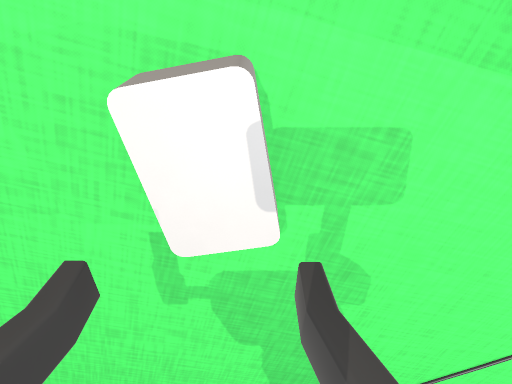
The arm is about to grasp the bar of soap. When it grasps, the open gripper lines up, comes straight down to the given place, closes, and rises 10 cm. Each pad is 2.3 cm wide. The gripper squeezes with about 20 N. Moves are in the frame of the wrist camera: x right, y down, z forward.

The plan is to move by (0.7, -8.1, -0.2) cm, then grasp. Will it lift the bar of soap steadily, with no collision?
Yes

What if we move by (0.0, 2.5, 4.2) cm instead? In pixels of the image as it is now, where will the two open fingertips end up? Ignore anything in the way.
(133, 301) and (286, 302)

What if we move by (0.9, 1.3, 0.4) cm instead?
(118, 306) and (315, 307)

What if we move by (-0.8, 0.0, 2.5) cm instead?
(103, 265) and (273, 266)

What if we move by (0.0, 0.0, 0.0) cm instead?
(94, 279) and (296, 280)

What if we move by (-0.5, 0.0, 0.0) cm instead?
(83, 279) and (285, 280)
